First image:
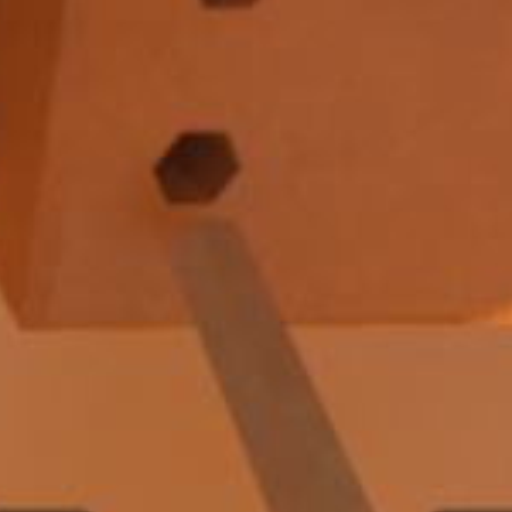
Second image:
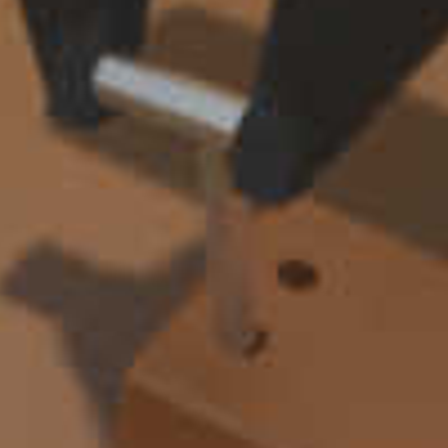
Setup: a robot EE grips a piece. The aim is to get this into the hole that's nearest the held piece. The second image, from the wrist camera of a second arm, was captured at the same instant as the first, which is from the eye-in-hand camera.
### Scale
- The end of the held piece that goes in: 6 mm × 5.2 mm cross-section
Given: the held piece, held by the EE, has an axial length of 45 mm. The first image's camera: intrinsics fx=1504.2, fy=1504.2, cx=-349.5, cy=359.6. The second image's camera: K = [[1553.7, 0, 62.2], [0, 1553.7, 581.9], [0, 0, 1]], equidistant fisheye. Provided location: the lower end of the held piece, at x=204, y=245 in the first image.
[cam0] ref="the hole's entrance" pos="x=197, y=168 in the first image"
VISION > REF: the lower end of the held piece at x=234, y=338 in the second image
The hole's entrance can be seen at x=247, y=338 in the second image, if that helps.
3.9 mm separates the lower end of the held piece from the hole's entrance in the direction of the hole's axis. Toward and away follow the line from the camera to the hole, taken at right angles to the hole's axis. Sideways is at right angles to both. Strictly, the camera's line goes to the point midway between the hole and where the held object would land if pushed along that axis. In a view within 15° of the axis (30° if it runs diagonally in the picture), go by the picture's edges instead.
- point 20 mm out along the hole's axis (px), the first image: x=310, y=291
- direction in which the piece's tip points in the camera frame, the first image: [0.03, -0.64, 0.76]
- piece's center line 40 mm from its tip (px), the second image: x=221, y=129
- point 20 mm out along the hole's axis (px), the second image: x=265, y=230
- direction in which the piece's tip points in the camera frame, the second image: [0.12, 0.44, 0.89]
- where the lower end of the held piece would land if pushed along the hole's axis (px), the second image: x=231, y=358
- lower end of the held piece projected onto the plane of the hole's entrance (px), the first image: x=186, y=222
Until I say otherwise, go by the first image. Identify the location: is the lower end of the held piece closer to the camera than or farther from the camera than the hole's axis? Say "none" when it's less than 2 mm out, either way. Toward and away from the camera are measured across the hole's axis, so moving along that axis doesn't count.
farther
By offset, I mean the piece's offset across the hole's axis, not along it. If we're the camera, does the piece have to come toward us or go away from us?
toward us
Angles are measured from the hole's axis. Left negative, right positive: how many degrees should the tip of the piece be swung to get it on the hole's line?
-10°
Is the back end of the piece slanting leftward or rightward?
It slants leftward.
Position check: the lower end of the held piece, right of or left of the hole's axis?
left
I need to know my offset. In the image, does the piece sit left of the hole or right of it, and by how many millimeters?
Left of it, 3 mm
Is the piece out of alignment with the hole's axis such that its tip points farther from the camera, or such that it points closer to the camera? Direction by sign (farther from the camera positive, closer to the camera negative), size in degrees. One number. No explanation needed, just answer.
-5
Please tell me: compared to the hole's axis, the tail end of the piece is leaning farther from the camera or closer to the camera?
farther
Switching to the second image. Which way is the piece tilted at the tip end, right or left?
Right
